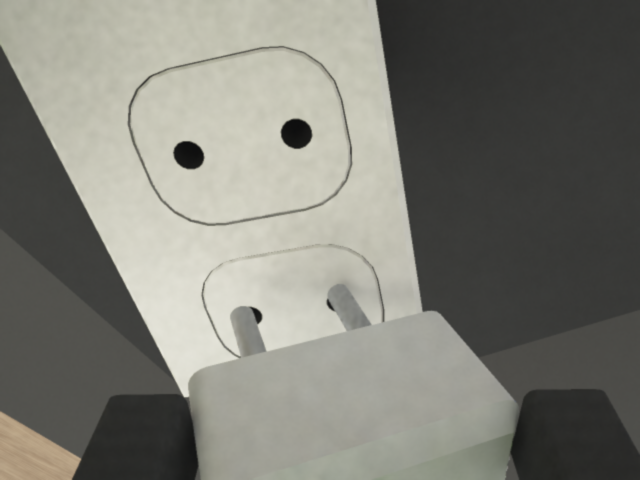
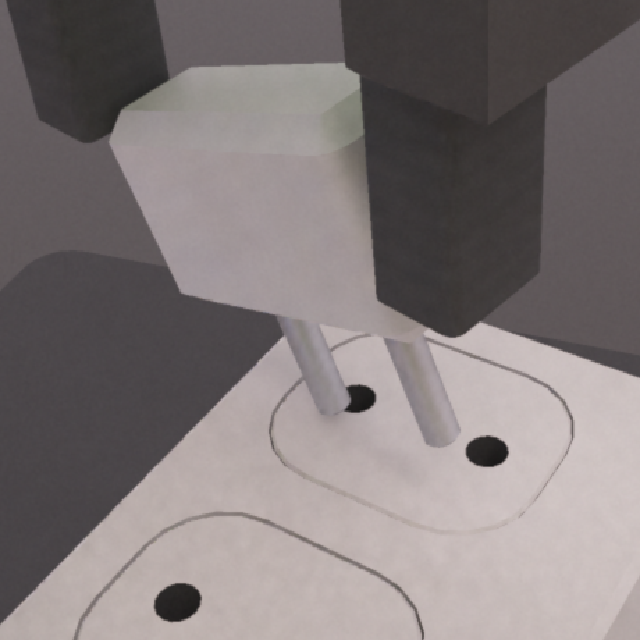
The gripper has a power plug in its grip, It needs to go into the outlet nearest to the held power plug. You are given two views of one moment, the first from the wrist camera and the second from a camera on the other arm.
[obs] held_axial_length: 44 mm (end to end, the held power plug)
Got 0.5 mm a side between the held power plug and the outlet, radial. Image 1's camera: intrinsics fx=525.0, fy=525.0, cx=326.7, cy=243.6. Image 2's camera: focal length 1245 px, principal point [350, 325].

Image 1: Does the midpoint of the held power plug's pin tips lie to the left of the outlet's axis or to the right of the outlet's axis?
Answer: left
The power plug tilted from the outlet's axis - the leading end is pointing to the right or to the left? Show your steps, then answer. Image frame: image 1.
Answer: Leading end at [290, 302]
30 mm back along its center line: [344, 418]
If it were straight, that would be at [274, 435]
The difference has a component of 67.4 px to the right
At about 6.95 px/mm, that's 67.4 / 6.95 = 9.7 mm
Its tail end leans asin(9.7 / 30) = 19° that way, so its leading end points to the left
So: left
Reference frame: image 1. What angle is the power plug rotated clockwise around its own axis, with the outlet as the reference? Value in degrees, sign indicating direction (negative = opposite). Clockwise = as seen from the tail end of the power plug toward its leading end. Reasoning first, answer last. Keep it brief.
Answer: Across its leading end, its midline runs from [230, 316] to [347, 289]
Matched to the outlet, that would run from [232, 324] to [345, 281]
So it's rolled about 10° clockwise
So: +10
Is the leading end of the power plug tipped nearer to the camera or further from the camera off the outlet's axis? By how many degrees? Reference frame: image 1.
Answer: 6 deg further
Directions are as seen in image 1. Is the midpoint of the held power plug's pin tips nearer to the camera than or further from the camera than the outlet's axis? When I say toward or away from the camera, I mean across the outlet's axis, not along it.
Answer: nearer
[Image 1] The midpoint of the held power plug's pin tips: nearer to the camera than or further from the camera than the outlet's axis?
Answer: nearer
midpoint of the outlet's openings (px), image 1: [294, 309]
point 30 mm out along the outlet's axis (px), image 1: [280, 432]
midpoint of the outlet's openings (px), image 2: [419, 424]
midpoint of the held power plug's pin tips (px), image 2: [387, 422]
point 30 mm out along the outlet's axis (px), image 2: [409, 232]
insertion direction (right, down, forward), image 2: [0.07, 0.75, 0.66]
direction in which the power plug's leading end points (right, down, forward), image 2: [0.34, 0.82, 0.45]
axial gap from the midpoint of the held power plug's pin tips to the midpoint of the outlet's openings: 5.0 mm
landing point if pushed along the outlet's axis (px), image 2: [389, 450]
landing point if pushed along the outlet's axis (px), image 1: [292, 287]
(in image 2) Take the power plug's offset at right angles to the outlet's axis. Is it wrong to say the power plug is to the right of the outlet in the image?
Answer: Yes
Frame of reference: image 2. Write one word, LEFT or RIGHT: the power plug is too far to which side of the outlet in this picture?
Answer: LEFT
